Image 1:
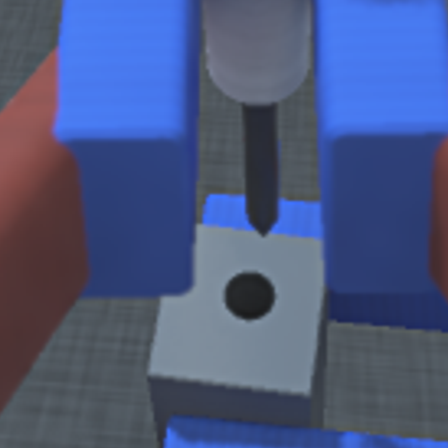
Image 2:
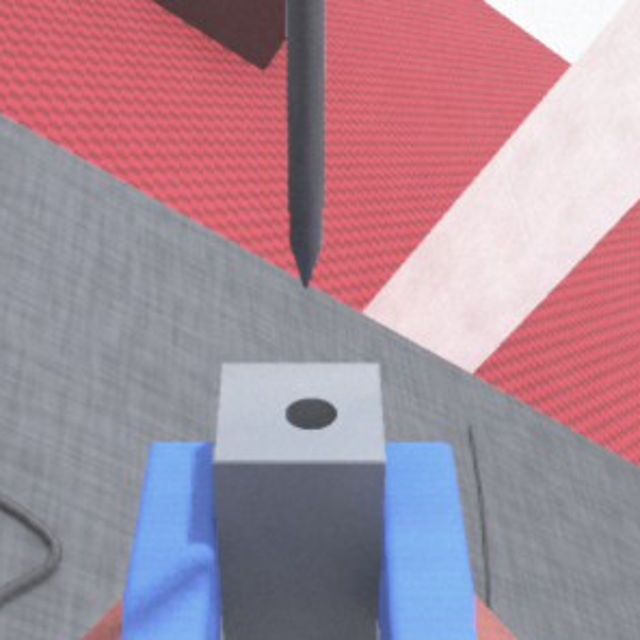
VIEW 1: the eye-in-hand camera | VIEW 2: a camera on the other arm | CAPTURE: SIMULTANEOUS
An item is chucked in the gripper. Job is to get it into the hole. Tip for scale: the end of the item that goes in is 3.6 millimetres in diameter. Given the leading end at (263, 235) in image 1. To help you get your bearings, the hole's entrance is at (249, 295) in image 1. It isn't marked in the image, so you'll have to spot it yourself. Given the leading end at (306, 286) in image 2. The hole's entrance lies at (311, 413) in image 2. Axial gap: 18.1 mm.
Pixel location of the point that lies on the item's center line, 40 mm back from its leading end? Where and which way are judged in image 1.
(258, 48)

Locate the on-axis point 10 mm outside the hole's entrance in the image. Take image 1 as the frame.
(248, 259)

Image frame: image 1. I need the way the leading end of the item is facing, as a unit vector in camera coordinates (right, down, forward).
[0.01, 0.57, 0.82]

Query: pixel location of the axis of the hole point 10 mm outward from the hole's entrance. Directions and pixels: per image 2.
(311, 341)

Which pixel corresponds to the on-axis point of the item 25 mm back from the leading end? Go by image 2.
(305, 49)

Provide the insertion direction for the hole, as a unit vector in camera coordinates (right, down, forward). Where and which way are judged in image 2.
[0.00, 0.74, 0.67]

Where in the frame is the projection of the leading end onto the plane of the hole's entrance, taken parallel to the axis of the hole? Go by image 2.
(306, 424)

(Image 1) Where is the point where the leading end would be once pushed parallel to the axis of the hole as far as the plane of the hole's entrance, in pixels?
(265, 302)

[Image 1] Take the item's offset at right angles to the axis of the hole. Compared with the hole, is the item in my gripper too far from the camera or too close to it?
It's too close to the camera.

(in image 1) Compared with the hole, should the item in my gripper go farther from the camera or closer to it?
It should go farther from the camera.

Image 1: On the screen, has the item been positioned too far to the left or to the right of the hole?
It has been positioned too far to the right.

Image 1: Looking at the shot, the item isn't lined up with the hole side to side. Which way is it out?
Right

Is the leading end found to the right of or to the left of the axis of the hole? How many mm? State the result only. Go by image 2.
left, 0.6 mm

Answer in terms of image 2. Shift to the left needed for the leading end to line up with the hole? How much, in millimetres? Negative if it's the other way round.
-0.6
